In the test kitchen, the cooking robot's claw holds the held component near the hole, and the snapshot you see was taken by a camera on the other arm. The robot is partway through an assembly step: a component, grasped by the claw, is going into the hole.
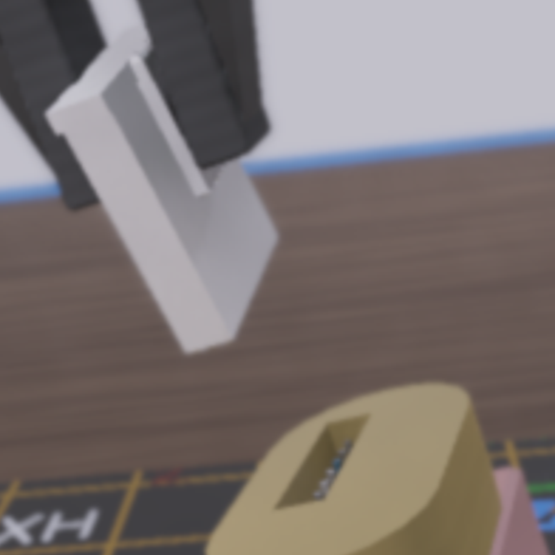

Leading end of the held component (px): (236, 293)
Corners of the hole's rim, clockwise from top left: (326, 423), (372, 412), (324, 499), (272, 510)
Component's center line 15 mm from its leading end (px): (168, 165)
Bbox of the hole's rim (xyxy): [272, 412, 372, 510]
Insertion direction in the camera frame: [0.31, 0.92, 0.23]
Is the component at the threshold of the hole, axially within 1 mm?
No
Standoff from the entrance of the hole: 18 mm
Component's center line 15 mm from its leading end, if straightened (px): (184, 152)
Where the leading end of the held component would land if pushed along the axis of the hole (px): (295, 456)
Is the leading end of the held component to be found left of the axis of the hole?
Yes
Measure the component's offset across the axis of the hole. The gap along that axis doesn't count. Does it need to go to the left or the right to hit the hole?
right
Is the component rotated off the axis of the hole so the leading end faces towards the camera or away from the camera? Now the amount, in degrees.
11° away
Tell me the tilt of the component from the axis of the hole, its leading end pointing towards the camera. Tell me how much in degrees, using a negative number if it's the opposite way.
-11
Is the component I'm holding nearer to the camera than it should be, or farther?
It's farther than it should be.
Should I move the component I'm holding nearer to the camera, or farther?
I should move it nearer.
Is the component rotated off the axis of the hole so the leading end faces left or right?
Right
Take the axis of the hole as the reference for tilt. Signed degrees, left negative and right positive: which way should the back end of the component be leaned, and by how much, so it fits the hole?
+7°
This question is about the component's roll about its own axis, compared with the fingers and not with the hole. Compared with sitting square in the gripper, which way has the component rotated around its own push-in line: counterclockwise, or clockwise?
It has rotated clockwise, by 9 degrees.
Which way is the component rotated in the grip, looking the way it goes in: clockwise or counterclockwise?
clockwise
